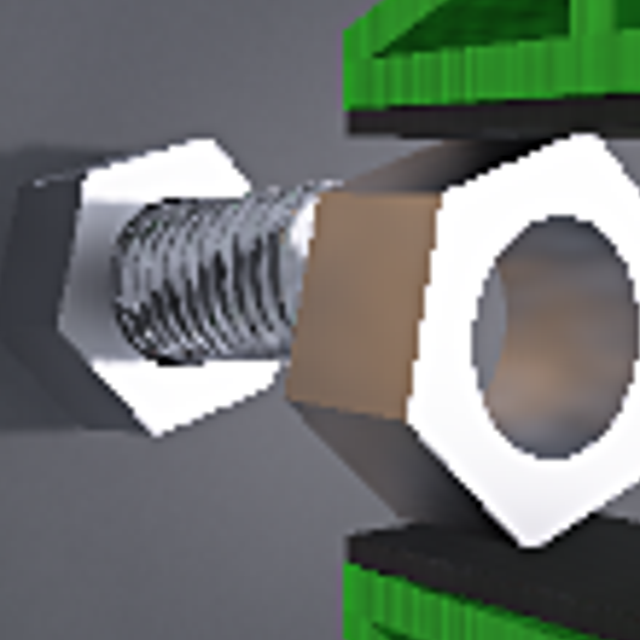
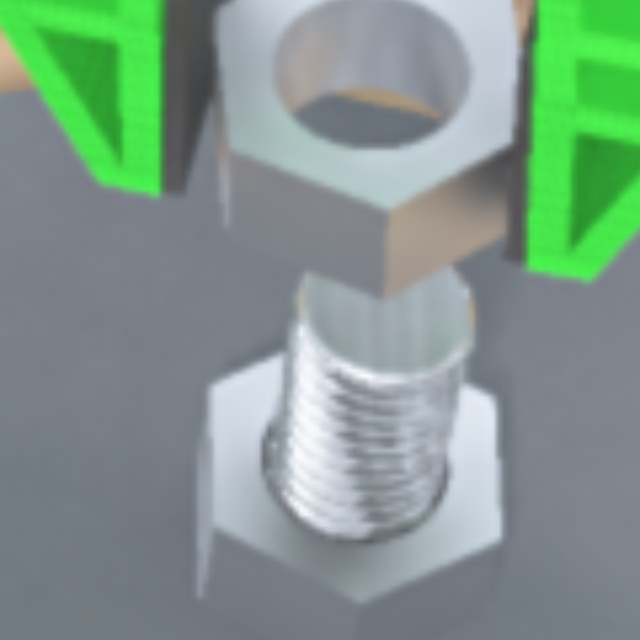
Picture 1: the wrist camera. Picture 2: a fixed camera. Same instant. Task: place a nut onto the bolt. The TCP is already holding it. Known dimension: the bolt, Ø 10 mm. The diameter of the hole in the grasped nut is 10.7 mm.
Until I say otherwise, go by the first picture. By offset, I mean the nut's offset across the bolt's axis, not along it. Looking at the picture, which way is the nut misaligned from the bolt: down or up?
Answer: Down
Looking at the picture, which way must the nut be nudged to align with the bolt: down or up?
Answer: Up
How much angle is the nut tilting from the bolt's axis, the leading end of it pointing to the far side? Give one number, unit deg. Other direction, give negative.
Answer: +1
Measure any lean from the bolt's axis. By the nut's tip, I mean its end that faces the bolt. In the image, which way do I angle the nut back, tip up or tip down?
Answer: Tip down
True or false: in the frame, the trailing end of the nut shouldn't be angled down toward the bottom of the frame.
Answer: True
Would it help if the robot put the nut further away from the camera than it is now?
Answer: Yes
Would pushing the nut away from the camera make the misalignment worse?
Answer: No
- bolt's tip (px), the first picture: (352, 270)
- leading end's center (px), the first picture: (426, 322)
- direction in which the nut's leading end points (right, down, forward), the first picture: [-0.60, 0.00, 0.80]
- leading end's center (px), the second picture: (366, 166)
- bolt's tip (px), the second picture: (387, 307)
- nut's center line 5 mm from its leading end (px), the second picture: (369, 110)
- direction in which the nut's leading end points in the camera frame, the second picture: [0.07, 0.66, 0.74]
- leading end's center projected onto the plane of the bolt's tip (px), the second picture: (349, 252)
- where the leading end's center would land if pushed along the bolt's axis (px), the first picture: (313, 325)
